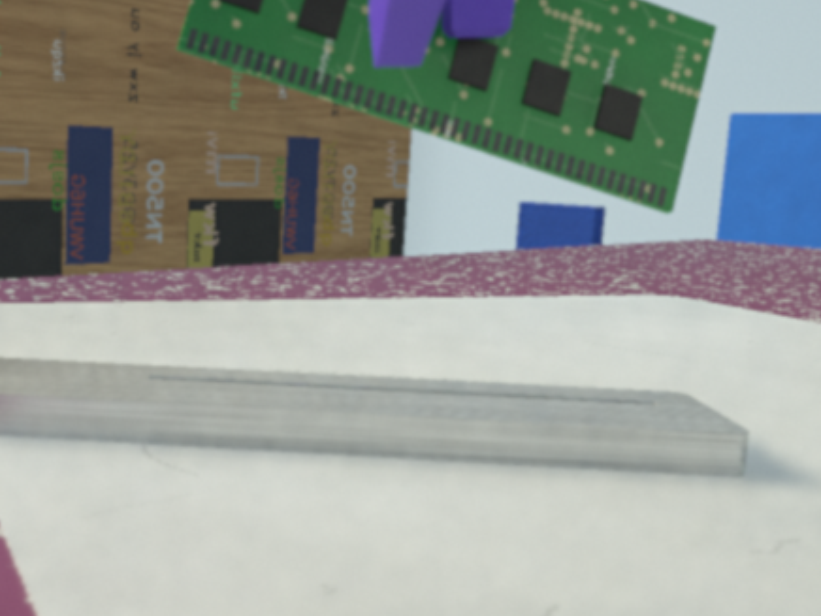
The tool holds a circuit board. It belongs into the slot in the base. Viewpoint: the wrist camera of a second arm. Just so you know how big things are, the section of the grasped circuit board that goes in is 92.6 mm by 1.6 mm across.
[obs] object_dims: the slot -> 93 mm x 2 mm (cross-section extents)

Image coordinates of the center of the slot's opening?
[398, 389]
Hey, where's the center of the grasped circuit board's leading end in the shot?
[430, 133]
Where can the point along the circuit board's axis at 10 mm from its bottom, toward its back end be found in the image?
[445, 80]
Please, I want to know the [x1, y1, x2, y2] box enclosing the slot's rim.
[160, 376, 646, 403]
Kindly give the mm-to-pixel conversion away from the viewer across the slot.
1.2
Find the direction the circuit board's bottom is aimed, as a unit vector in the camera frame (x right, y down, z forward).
[-0.27, 0.96, -0.11]
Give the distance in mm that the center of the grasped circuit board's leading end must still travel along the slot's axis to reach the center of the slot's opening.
46.9 mm
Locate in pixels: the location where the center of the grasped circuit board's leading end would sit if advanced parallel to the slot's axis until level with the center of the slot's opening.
[412, 397]
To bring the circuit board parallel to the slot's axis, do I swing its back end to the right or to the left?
left
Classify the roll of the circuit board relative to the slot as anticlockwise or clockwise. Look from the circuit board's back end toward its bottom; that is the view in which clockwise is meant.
anticlockwise
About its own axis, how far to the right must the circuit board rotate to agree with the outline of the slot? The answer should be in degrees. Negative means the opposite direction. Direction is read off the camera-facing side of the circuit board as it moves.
-11
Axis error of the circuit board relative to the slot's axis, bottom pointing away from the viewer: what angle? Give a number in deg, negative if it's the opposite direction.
-18
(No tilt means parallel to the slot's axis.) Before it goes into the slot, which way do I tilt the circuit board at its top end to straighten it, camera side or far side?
Camera side
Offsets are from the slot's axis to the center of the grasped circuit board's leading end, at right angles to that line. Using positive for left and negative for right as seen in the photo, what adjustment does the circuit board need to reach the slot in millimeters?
+2.6 mm
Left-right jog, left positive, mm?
2.6 mm
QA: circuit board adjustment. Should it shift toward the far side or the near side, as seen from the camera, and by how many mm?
Far side, 5.6 mm
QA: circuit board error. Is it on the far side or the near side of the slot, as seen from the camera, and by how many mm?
Near side, 5.6 mm
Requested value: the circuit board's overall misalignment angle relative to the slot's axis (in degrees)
21°
